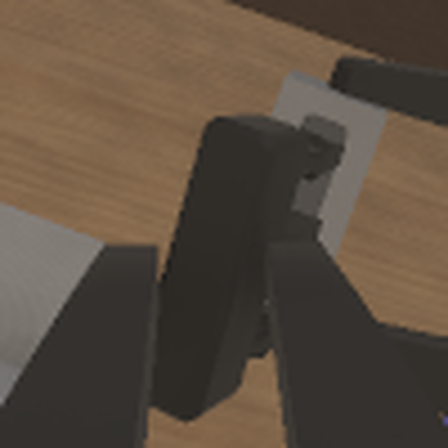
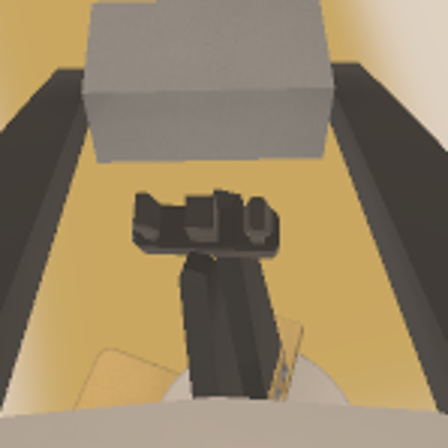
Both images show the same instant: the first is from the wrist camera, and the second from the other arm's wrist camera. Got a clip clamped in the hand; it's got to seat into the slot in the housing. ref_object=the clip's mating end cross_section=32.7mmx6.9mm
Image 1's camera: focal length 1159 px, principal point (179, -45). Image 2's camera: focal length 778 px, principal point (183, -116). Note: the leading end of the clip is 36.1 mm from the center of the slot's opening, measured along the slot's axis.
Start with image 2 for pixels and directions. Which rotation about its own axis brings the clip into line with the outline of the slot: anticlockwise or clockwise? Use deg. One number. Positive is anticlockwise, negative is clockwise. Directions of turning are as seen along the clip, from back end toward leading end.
-4
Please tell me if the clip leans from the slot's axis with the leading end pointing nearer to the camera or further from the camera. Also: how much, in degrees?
Nearer, 15°
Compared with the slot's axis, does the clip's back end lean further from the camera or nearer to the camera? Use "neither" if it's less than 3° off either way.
Further
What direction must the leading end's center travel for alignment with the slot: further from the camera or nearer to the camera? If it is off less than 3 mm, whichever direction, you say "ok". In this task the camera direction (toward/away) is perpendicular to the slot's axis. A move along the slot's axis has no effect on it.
ok
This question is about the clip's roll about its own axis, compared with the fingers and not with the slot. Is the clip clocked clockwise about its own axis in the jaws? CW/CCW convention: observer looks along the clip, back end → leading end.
Yes
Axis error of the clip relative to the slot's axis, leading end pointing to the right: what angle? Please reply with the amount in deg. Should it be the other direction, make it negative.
-3
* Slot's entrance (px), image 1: (295, 208)
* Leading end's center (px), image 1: (296, 233)
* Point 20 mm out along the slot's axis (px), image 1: (286, 228)
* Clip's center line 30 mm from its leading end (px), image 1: (215, 263)
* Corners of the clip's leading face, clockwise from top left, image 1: (302, 130), (345, 145), (290, 337), (248, 318)
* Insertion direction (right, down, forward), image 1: [0.17, 0.05, 0.98]
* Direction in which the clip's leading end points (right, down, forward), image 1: [0.43, 0.09, 0.90]
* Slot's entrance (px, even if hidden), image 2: (211, 115)
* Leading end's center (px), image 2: (199, 210)
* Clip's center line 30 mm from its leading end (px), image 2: (207, 232)
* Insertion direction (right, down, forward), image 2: [-0.04, -0.74, -0.67]
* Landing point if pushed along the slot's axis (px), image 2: (194, 124)
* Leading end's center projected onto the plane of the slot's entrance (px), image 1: (311, 195)
